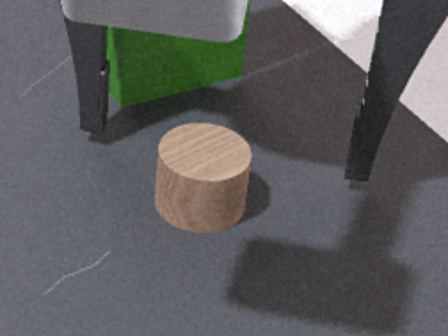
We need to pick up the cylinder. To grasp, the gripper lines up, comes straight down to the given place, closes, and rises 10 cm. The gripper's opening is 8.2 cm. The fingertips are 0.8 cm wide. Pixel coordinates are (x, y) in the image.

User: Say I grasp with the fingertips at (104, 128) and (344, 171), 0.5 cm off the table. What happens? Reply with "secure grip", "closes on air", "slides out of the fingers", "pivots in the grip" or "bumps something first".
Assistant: closes on air
